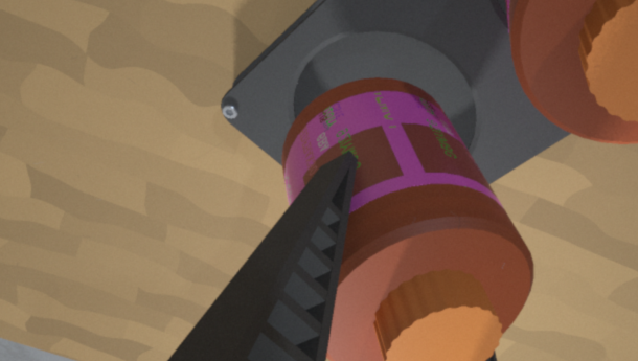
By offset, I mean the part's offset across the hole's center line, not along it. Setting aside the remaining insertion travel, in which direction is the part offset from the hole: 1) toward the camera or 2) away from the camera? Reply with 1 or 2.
2
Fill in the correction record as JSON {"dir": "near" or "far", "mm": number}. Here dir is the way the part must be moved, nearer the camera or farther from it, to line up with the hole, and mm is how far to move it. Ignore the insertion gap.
{"dir": "near", "mm": 3}
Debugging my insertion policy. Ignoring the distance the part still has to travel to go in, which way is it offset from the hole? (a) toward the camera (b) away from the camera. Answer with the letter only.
b
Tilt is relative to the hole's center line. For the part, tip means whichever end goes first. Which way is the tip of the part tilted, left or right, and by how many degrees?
Left, 20 degrees
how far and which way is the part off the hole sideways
3 mm left
